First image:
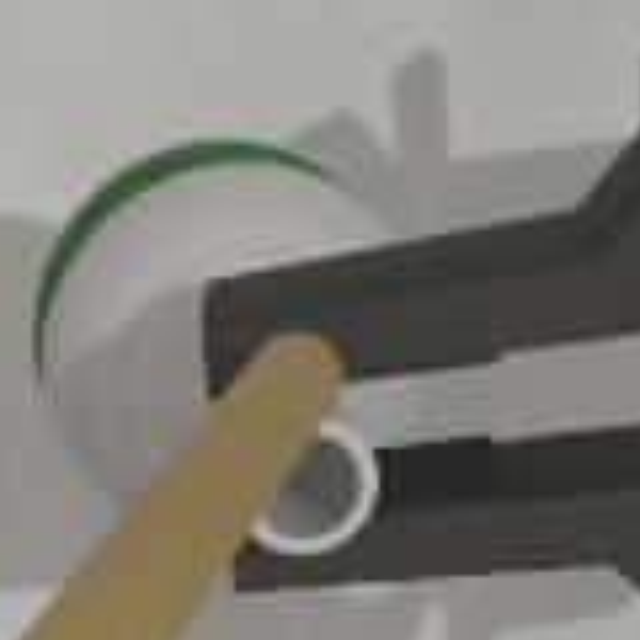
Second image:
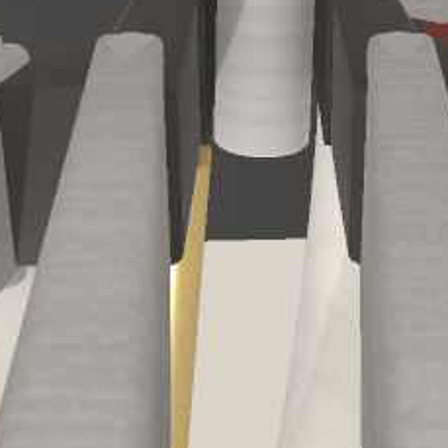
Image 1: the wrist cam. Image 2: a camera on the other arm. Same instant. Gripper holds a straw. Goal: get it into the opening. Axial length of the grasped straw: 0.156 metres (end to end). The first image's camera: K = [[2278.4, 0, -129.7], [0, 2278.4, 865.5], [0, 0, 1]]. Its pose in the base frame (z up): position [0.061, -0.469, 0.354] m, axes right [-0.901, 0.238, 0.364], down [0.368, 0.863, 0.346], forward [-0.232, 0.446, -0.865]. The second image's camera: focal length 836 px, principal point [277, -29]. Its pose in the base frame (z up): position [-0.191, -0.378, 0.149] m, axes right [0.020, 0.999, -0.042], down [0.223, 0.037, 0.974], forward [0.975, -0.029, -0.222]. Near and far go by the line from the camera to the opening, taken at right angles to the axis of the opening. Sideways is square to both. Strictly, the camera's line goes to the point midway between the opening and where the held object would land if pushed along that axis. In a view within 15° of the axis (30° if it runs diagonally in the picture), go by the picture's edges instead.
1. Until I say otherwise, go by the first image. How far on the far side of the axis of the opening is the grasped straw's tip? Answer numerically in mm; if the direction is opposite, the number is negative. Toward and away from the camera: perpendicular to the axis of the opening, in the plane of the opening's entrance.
-12

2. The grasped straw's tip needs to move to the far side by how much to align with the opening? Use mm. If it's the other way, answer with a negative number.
+12

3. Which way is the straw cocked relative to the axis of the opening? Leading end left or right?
right

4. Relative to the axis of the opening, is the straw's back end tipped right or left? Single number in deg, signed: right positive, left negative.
-17.0
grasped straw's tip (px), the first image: [296, 378]
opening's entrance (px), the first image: [307, 488]
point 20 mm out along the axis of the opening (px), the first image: [343, 550]
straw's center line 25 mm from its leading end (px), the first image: [246, 445]
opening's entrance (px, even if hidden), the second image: [261, 140]
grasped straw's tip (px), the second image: [181, 153]
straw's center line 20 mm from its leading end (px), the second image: [176, 241]
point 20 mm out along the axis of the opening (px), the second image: [258, 256]
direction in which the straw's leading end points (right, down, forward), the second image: [0.10, -0.87, -0.48]
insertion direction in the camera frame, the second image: [0.03, -0.99, -0.15]
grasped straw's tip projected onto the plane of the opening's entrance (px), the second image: [181, 137]
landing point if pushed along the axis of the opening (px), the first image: [292, 371]
